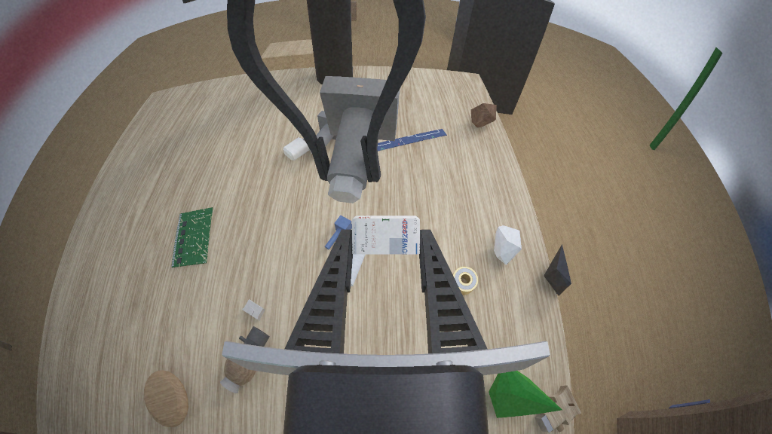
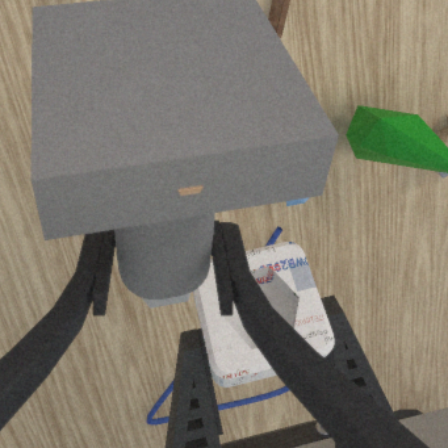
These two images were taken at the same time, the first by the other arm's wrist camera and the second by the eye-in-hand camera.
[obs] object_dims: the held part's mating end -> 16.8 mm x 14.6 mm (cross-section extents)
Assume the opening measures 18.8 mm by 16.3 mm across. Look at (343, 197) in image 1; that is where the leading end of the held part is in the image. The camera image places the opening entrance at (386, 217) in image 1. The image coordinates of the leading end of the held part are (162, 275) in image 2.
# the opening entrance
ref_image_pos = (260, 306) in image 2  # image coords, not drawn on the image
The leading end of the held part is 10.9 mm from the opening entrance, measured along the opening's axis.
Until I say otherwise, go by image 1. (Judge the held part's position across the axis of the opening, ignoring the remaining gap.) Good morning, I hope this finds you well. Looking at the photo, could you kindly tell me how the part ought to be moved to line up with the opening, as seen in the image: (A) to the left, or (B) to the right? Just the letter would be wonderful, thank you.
B
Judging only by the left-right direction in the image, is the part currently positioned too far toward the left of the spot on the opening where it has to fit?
Yes
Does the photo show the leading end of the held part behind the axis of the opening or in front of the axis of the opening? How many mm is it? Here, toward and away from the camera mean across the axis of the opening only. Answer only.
10 mm behind
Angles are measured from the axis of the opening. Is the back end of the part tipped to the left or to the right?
right
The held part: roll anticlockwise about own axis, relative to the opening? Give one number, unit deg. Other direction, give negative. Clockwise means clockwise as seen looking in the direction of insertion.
0
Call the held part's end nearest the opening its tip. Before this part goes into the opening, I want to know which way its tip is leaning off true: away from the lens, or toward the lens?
Toward the lens
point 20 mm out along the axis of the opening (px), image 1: (386, 175)
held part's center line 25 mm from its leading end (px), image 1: (352, 154)
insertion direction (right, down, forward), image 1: [0.00, 1.00, -0.08]
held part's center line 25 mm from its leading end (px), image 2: (162, 206)
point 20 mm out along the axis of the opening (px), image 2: (266, 282)
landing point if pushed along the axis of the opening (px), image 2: (166, 288)
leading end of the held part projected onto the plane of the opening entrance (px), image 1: (343, 219)
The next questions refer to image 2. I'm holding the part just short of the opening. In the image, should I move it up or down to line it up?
down
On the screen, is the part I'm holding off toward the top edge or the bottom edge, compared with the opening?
top
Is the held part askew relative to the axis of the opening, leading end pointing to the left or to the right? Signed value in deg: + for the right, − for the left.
-4
